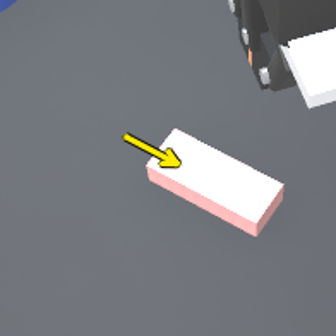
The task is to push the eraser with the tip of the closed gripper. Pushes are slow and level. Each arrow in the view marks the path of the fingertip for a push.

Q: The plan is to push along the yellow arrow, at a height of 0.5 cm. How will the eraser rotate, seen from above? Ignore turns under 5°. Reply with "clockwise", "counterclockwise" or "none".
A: none
